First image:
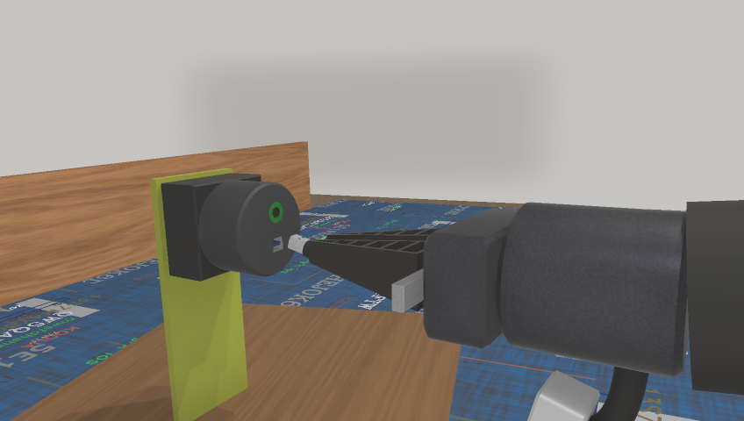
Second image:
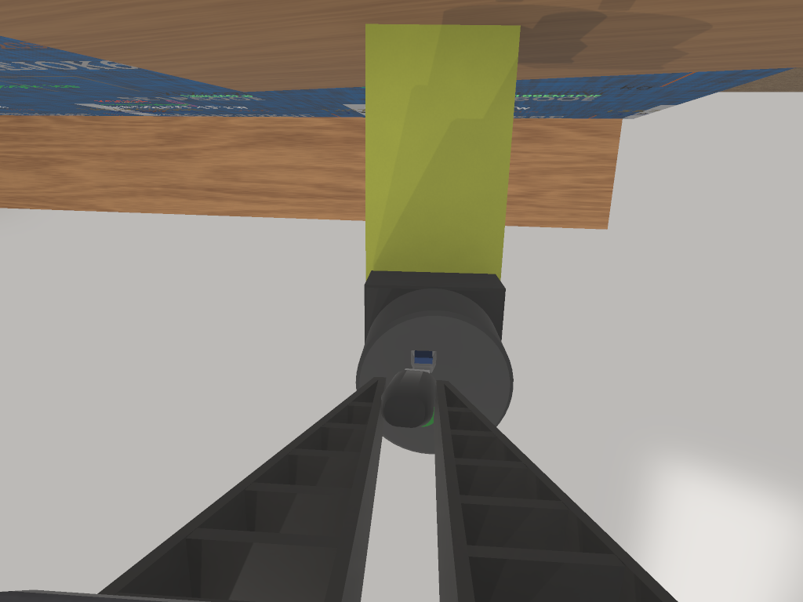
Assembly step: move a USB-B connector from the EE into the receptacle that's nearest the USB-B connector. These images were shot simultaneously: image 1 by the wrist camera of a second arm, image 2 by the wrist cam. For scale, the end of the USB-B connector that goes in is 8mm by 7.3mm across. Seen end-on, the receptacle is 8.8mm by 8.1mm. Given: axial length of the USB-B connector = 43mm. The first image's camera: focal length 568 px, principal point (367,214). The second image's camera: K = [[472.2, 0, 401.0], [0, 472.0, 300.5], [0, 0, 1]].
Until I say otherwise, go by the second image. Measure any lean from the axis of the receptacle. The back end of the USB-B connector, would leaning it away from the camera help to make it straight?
Yes
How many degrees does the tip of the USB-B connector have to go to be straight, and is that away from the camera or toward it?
15°, toward the camera
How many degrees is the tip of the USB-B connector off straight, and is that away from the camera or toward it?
15°, away from the camera
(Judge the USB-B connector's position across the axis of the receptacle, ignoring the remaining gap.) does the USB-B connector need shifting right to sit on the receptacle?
yes
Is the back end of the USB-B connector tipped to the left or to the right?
left
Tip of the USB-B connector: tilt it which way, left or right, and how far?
4° to the left
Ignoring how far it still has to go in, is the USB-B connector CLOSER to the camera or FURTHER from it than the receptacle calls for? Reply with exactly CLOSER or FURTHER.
FURTHER
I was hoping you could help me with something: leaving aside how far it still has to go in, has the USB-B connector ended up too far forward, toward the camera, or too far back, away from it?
back
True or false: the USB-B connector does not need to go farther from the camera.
True
